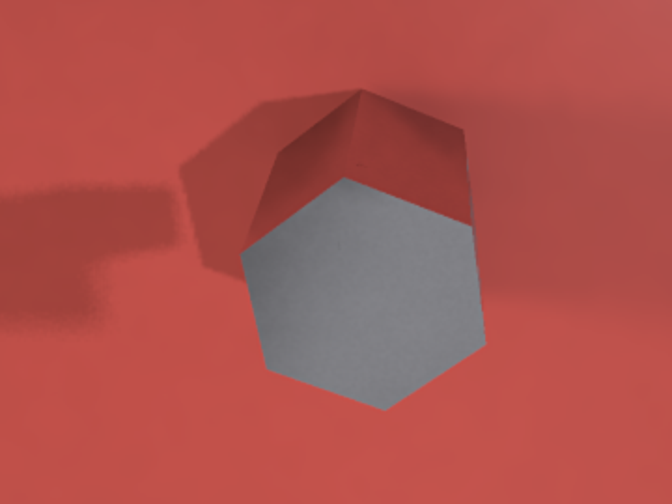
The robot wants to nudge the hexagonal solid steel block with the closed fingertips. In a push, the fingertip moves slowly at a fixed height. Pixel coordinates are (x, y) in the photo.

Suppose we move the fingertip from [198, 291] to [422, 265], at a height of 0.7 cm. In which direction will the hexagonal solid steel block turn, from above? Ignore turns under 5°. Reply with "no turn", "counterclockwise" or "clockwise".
counterclockwise
